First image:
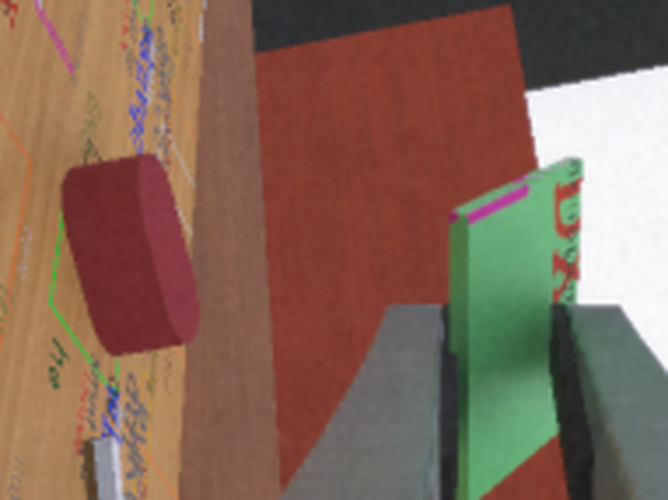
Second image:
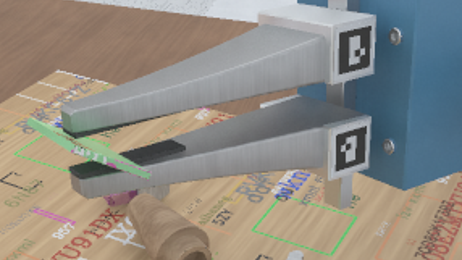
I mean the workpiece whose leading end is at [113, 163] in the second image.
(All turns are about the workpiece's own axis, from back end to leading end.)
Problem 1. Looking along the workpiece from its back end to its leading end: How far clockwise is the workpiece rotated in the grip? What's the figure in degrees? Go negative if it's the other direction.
-32
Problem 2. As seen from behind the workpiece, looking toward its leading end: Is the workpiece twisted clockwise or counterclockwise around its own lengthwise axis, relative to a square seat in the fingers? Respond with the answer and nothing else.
counterclockwise
